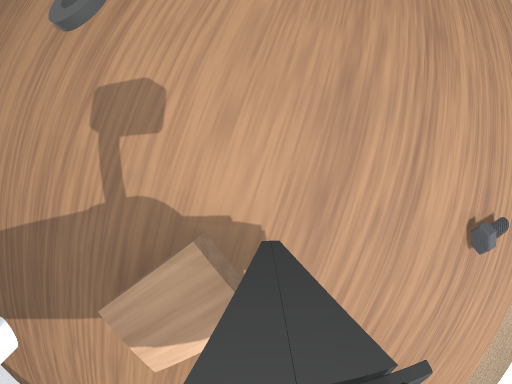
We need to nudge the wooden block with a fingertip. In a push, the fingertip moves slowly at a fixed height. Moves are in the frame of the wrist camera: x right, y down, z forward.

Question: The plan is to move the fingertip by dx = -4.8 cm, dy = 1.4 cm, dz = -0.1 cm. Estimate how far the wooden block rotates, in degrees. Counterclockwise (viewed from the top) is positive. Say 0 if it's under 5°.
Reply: 17
